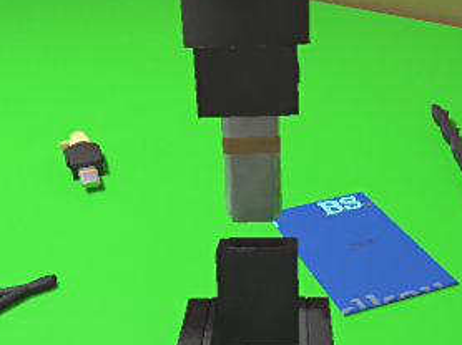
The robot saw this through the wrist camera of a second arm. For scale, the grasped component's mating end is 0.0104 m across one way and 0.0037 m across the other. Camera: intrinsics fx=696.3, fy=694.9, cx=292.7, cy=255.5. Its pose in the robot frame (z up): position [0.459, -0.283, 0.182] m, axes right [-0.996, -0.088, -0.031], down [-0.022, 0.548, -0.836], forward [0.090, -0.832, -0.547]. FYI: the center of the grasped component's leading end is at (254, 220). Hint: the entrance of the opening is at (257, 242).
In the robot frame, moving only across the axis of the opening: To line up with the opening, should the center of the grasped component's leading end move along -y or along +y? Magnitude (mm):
4.9 mm -y
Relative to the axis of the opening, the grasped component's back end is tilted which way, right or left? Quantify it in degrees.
1° left
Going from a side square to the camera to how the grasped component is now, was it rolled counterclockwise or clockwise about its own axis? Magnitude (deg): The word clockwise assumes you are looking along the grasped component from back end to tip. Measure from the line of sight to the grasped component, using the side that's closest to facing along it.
3° clockwise
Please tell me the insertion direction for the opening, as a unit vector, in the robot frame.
[0.00, 0.28, -0.96]
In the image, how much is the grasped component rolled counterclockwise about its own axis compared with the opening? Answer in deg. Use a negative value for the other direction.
0
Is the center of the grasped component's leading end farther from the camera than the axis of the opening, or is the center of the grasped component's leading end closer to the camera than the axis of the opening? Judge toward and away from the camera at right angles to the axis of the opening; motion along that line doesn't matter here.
closer
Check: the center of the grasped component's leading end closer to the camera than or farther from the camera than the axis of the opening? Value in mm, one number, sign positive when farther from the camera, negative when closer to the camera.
-5.1
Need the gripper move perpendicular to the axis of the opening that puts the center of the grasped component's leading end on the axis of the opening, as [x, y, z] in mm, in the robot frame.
[0.3, -4.9, -1.4]
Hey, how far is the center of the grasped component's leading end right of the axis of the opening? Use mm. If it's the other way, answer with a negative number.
-0.5
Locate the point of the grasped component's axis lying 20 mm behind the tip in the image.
(249, 110)
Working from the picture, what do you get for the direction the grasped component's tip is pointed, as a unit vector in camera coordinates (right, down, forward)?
[0.03, 0.95, 0.31]
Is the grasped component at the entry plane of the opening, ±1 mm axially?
no
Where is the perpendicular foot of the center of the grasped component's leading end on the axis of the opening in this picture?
(257, 213)
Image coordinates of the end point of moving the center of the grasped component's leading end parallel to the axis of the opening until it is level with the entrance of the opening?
(255, 250)
